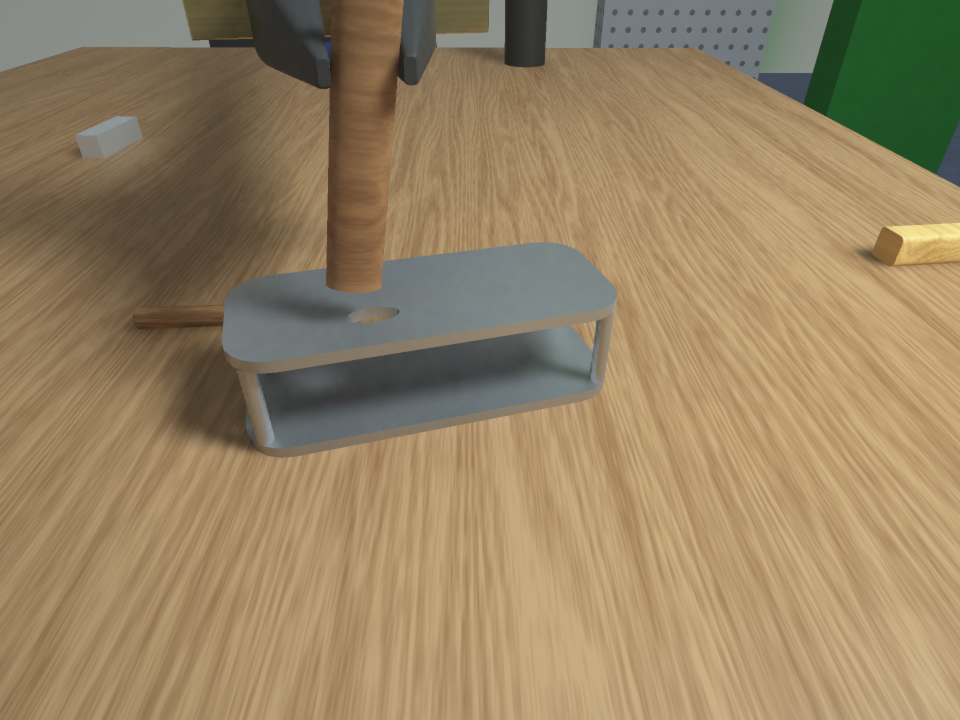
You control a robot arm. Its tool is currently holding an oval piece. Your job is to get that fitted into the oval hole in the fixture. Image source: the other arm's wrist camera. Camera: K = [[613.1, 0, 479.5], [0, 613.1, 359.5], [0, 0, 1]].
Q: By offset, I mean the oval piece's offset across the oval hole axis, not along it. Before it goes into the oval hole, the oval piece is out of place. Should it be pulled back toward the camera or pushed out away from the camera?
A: Pushed out

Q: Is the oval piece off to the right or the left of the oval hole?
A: It's off to the left.

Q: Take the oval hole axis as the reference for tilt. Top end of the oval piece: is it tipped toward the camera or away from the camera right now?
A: toward

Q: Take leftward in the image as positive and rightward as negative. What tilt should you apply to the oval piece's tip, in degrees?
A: -9°

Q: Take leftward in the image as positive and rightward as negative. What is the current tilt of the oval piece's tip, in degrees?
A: 9°

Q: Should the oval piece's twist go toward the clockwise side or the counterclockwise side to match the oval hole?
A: counterclockwise

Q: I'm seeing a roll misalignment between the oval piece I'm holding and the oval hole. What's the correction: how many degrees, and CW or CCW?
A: 3° CCW
